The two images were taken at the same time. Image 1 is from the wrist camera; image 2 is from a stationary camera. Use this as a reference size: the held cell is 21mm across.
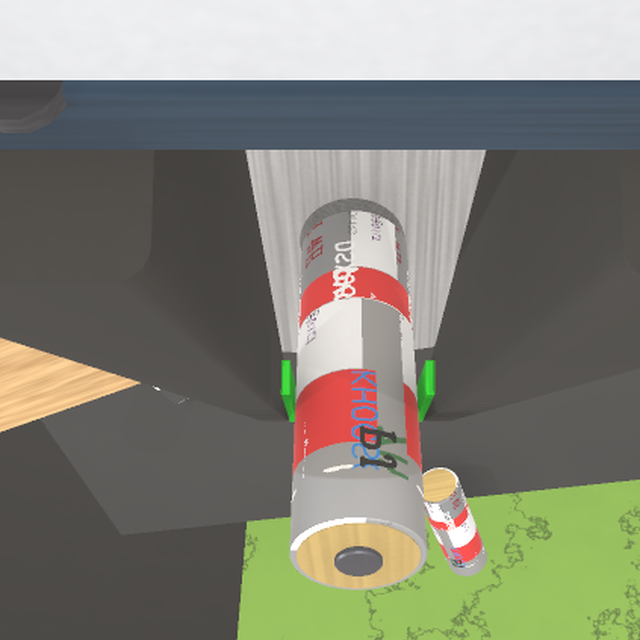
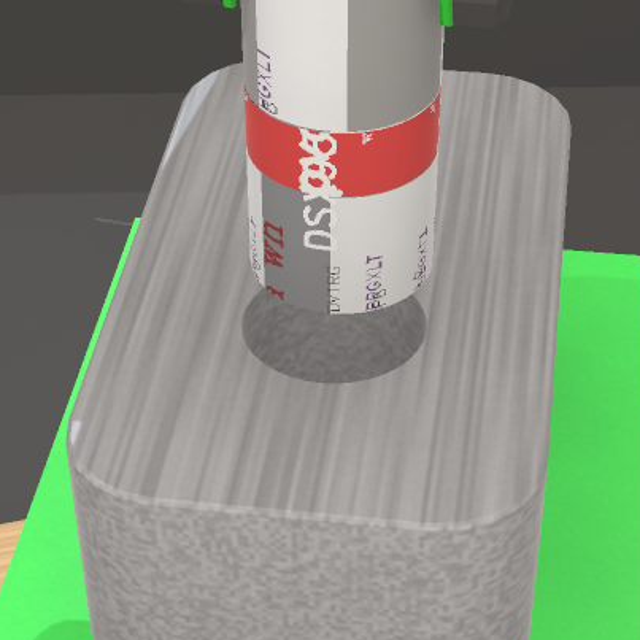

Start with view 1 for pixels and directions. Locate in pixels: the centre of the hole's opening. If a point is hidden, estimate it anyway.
(352,242)
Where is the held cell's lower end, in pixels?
(354,253)
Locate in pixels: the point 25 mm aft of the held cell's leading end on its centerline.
(355,344)
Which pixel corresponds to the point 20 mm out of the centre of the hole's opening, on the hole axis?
(352,309)
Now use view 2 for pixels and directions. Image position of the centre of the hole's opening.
(334,323)
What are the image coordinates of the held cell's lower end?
(341,259)
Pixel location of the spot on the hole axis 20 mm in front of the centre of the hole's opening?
(333,179)
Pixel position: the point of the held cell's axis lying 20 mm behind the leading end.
(342,110)
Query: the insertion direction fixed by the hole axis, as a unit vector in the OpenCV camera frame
[0.00, 0.73, 0.68]
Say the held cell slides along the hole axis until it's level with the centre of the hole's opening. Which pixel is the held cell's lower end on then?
(341,308)
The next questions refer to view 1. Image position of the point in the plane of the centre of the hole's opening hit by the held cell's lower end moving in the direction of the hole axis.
(354,230)
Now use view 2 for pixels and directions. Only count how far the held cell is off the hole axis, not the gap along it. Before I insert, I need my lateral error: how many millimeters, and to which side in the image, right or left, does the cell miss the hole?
0.9 mm, right
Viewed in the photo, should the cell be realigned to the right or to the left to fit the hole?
Left
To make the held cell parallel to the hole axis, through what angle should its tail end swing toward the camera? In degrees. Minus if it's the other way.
-1
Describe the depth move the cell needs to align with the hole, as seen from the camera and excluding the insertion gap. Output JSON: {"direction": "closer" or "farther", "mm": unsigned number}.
{"direction": "closer", "mm": 2.9}
